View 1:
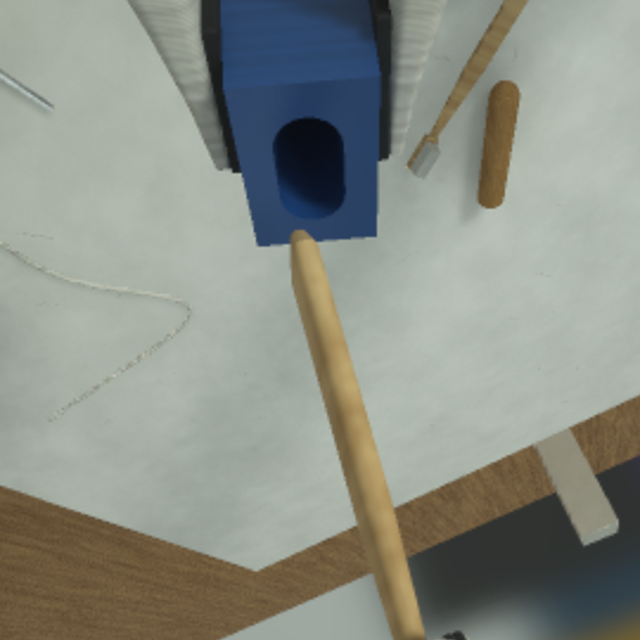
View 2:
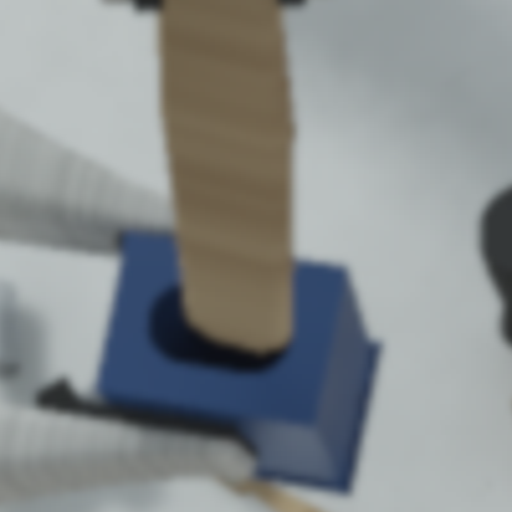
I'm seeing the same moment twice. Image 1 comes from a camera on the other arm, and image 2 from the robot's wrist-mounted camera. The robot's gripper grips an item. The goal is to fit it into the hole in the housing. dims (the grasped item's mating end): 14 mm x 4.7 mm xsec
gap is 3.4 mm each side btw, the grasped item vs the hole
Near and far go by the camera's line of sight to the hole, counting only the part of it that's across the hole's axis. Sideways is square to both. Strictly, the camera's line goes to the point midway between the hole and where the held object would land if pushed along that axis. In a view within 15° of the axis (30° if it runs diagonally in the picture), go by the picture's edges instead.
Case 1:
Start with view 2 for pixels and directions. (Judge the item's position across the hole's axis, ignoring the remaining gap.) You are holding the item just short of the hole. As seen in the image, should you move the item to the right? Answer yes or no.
No

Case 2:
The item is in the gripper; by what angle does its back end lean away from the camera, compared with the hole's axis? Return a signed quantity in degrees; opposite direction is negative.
2

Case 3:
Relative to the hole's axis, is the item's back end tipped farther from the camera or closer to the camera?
farther

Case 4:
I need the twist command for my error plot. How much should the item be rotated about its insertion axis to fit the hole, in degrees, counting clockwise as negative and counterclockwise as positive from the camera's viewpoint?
4°

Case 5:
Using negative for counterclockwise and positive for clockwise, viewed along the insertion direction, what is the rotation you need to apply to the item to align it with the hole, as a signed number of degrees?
-4°

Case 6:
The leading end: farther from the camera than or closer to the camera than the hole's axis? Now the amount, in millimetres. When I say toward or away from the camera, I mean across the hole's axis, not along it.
6.2 mm closer

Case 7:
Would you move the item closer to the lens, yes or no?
No
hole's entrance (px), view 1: (310, 173)
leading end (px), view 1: (298, 245)
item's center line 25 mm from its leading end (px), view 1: (335, 376)
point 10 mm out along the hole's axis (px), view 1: (315, 219)
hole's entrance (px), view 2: (219, 328)
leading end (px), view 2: (240, 334)
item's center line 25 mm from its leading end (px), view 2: (234, 236)
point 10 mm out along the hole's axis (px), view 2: (204, 303)
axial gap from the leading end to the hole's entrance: 9.9 mm
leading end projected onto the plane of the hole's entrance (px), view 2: (253, 357)
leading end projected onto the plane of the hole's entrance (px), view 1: (295, 200)
